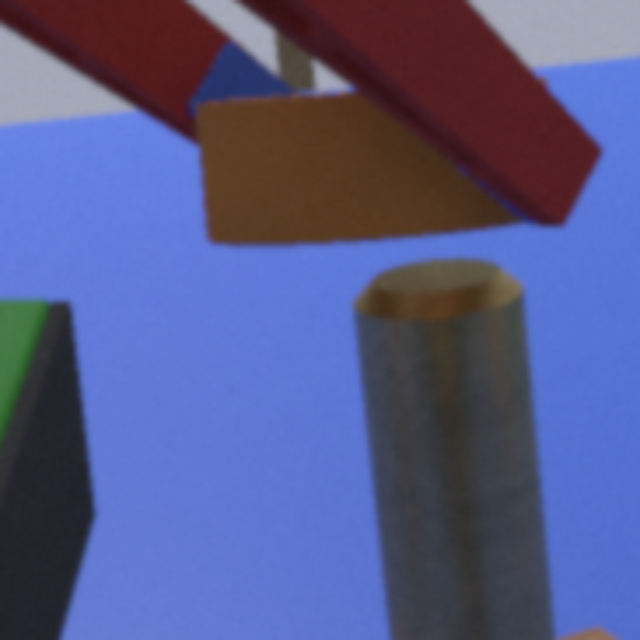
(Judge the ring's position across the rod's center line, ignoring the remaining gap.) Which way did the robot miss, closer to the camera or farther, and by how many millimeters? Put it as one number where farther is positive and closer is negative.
-2.9 mm
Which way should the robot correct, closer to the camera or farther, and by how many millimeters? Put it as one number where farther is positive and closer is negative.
+2.9 mm
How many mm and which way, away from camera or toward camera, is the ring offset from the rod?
2.9 mm toward the camera.
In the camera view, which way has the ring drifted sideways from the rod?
To the left
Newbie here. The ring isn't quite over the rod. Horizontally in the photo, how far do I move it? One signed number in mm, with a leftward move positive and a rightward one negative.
-4.5 mm
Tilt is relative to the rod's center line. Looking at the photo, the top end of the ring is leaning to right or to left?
right
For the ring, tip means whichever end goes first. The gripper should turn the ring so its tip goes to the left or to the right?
So the tip goes to the right.
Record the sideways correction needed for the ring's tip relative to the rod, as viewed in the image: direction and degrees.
Right, 2°
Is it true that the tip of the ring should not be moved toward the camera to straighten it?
Yes
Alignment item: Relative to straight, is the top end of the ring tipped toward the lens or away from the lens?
The top end is tipped 9° away from the lens.
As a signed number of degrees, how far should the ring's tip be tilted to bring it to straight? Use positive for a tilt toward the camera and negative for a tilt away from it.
-9°
